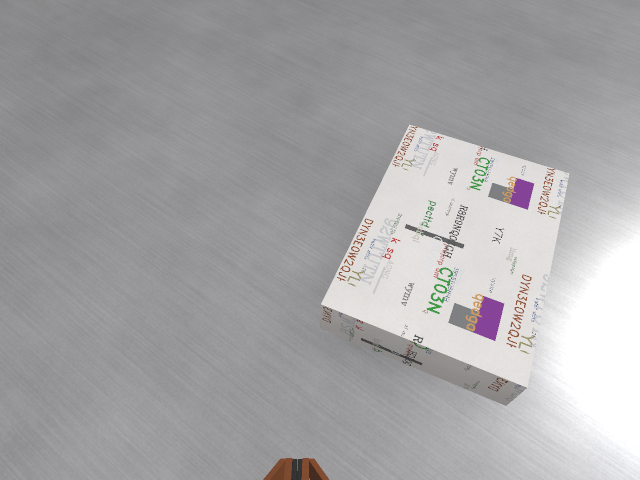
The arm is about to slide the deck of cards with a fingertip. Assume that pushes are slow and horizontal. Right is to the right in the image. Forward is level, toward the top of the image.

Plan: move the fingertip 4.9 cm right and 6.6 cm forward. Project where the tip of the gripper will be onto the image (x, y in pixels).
(432, 276)

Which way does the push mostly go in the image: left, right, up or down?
up

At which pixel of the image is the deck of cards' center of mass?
(451, 246)

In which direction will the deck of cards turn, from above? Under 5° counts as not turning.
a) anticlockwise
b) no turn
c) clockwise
b
